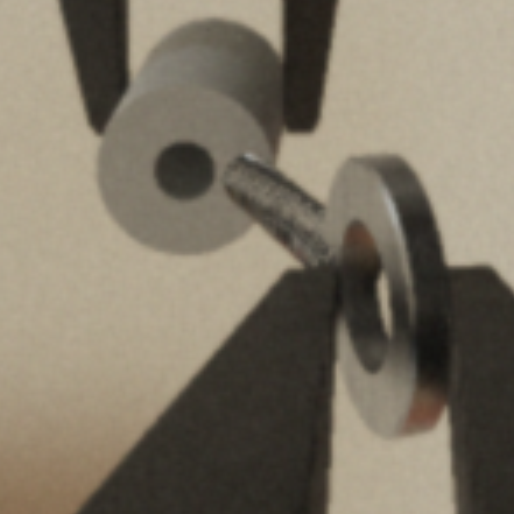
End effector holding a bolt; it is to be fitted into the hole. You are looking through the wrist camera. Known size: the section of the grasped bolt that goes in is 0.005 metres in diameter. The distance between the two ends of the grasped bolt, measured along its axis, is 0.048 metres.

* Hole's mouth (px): [184, 171]
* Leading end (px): [247, 178]
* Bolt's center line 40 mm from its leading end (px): [391, 300]
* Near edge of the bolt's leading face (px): [253, 153]
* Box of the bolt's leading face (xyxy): [222, 153, 272, 203]
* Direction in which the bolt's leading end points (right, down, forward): [-0.34, -0.07, 0.94]
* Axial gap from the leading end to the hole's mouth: 4 mm
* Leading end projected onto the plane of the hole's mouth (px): [250, 166]
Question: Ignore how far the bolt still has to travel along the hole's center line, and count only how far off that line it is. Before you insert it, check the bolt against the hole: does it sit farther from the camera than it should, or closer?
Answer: Closer
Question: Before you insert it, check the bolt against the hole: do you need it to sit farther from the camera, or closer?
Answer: Farther
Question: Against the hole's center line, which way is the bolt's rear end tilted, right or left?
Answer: Right
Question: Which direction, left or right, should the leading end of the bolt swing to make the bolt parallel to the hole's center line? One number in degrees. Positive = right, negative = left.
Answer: 17
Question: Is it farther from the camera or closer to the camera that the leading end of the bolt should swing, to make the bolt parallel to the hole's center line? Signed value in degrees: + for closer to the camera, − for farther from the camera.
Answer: 11
